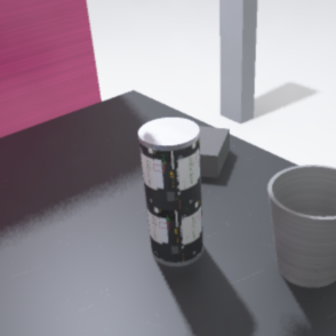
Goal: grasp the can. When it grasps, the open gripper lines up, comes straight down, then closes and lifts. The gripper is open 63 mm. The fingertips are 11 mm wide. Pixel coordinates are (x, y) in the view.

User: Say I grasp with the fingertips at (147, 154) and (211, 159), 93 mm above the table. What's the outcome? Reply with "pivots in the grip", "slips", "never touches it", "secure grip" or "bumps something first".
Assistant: slips
